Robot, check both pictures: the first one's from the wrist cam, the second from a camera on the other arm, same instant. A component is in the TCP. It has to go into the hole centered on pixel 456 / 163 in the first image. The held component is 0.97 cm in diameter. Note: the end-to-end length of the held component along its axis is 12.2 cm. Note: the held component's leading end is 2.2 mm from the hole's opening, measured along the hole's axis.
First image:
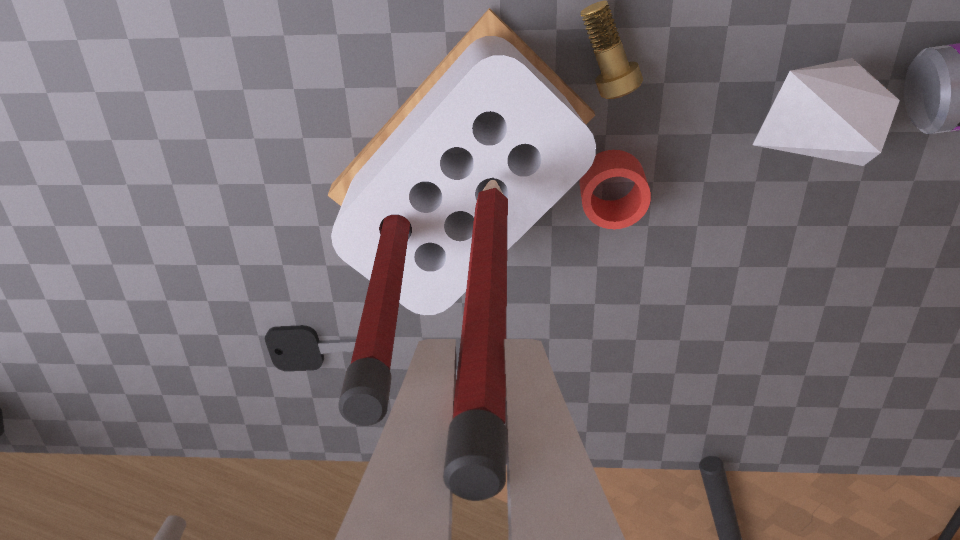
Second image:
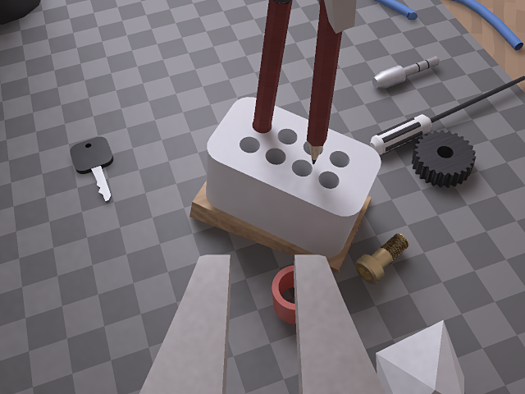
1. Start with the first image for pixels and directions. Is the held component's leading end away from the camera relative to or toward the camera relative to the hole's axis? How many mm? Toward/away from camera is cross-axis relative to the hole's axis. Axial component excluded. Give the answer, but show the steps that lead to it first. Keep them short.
The first image: leading end at (493, 178), hole at (456, 163)
The second image: leading end at (313, 163), hole at (313, 147)
Let g be the gap along the axis, d the offset away from the first image's camera, and s the offset to the right in the first image
s ≈ 10.5 mm
In the first image it looks 4.9 mm out along the axis: 0.29 g + 0.95 d - 0.08 s = 4.9
In the second image it looks -7.6 mm out along the axis: 0.63 g - 0.48 d - 0.61 s = -7.6
Solving: g = 2.2 mm, d = 5.4 mm
Answer: 5.4 mm away

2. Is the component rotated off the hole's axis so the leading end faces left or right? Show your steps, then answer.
Leading end at (493, 178)
50 mm back along its center line: (488, 256)
If it were straight, that would be at (505, 243)
The difference has a component of 18.0 px left
At about 4.11 px/mm, that's 18.0 / 4.11 = 4.4 mm
Its back end leans asin(4.4 / 50) = 5° that way, so its leading end points right
Answer: Right

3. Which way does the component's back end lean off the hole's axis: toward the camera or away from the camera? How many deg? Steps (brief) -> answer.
If it were straight, the component would be seen about 19° from end-on
It's seen about 22° from end-on
Its back end leans 22 - 19 = 3° away from the camera, so its leading end points toward the camera
Answer: 3 degrees away

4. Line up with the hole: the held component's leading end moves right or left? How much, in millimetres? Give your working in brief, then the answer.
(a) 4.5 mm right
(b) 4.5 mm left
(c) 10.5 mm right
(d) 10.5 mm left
Leading end at (493, 178), hole at (456, 163)
Gap along the axis ≈ 2.2 mm
Pushed straight in, it lands at (492, 176)
Its miss has a component of 33.9 px right
Scale that way ≈ 3.24 px/mm
Offset = 33.9 / 3.24 = 10.5 mm
Answer: d
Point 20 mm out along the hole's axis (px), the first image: (457, 184)
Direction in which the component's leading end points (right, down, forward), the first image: [0.04, -0.50, 0.87]
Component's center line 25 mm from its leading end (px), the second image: (317, 129)
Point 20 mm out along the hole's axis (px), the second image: (320, 122)
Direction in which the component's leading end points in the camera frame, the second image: [-0.01, 0.59, 0.81]
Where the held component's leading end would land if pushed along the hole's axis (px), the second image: (312, 166)

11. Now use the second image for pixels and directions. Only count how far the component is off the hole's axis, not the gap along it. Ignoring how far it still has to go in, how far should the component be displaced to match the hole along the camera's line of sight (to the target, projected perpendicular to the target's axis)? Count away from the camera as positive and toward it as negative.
+11.6 mm

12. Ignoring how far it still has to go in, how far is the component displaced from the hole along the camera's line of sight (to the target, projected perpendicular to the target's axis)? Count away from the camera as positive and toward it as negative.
-11.6 mm
